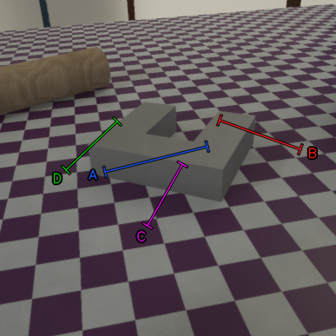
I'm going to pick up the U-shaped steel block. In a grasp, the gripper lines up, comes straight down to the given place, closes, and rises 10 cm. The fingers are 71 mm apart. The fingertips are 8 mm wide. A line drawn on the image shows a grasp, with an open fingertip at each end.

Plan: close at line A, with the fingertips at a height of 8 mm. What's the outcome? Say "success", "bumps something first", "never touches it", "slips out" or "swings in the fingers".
bumps something first
